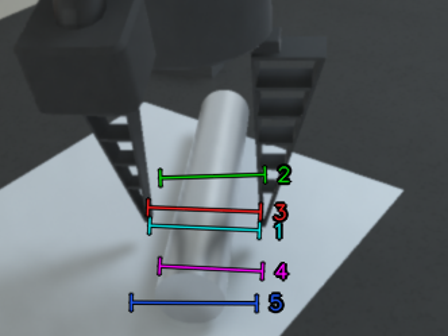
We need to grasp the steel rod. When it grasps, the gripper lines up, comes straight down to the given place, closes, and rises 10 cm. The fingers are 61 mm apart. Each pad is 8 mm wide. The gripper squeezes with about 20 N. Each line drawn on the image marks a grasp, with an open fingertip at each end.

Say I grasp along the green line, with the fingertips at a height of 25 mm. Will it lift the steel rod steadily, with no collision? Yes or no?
No
